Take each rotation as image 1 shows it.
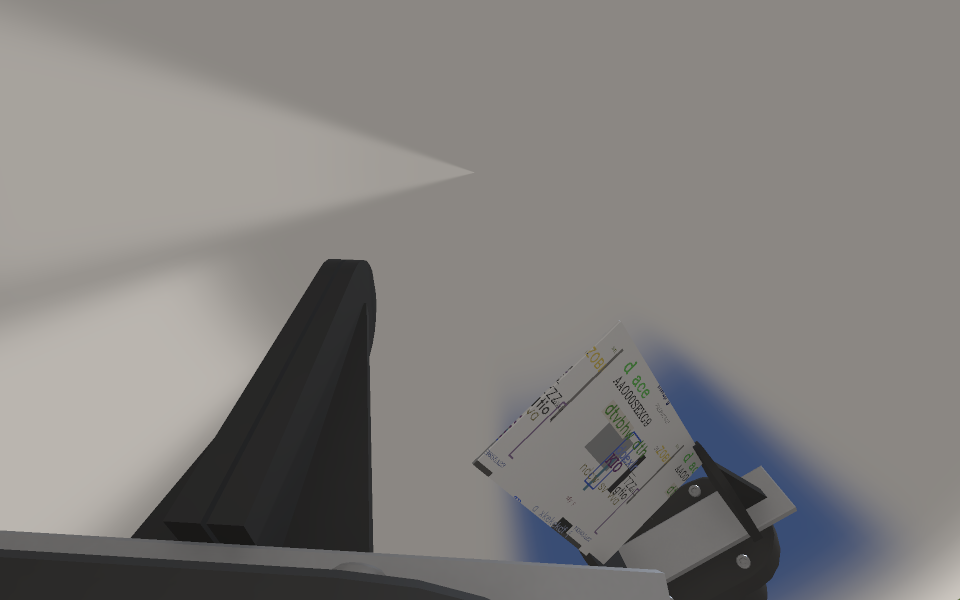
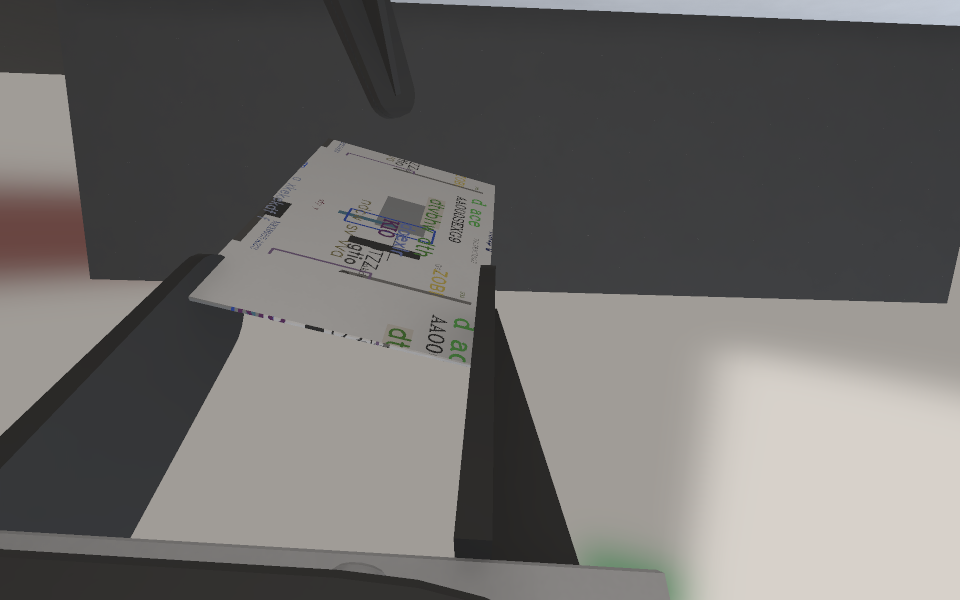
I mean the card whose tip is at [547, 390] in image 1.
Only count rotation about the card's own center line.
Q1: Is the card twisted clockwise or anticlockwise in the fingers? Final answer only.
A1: Anticlockwise
